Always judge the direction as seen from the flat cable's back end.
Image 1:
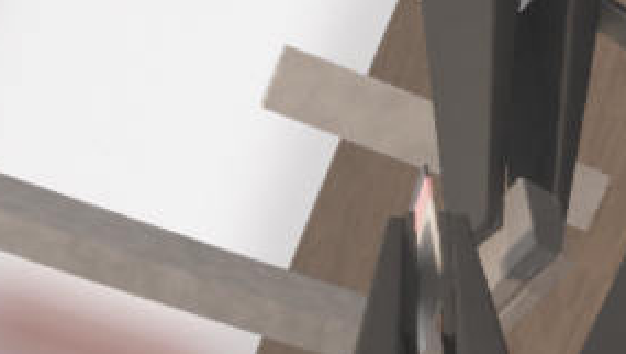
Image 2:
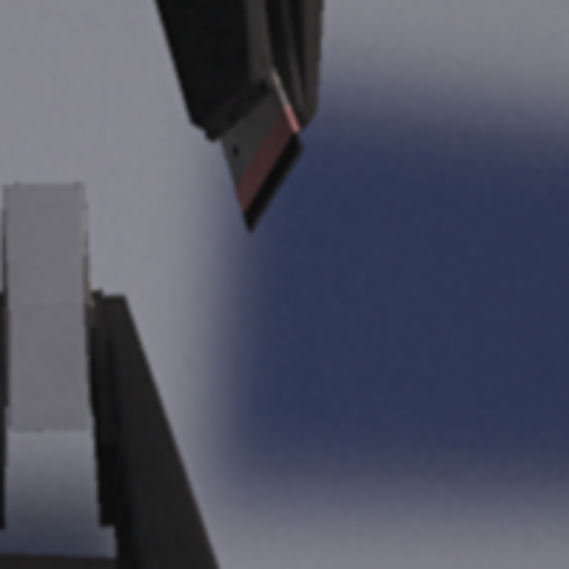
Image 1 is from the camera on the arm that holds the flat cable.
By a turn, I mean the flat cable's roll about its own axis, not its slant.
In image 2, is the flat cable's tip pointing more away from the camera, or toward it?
Toward
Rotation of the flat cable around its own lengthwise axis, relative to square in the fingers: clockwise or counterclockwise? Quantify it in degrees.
Clockwise, 15°
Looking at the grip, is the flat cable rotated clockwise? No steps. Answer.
Yes
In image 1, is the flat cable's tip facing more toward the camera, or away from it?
Away
